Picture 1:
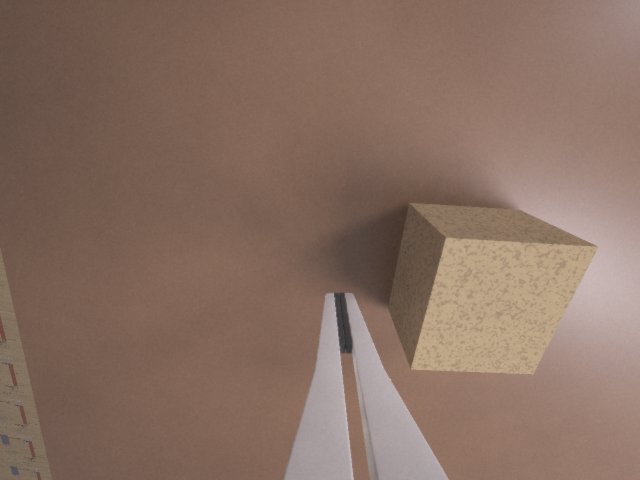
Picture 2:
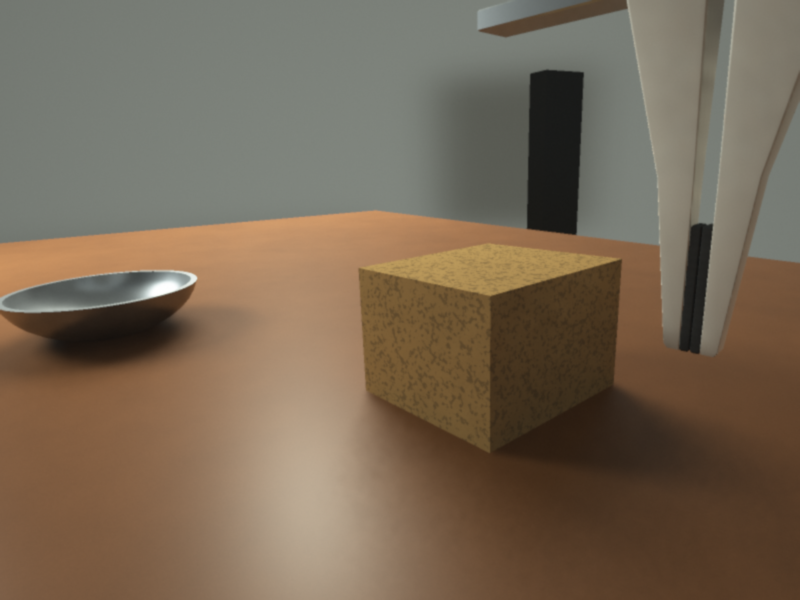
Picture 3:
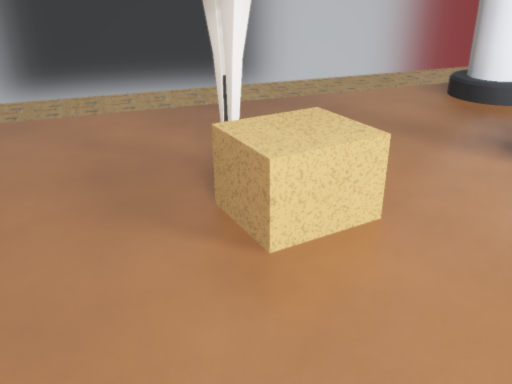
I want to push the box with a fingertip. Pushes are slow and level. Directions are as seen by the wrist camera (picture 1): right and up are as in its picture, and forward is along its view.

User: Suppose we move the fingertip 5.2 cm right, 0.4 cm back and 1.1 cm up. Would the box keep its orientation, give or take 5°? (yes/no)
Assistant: no
